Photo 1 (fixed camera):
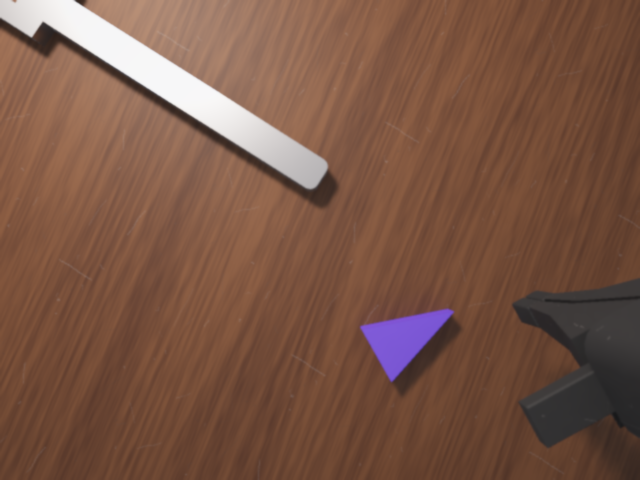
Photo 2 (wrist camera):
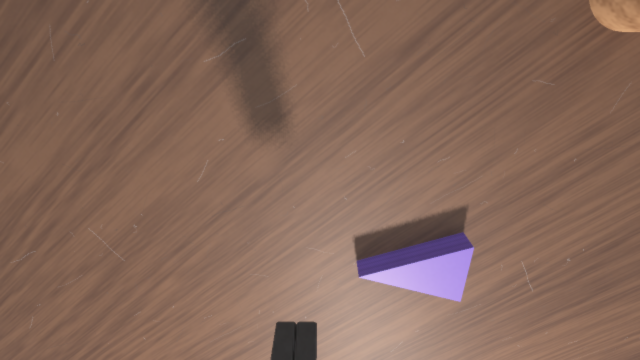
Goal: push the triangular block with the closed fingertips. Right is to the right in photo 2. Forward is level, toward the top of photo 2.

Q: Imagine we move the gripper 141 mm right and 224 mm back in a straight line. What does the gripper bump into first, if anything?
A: Nothing
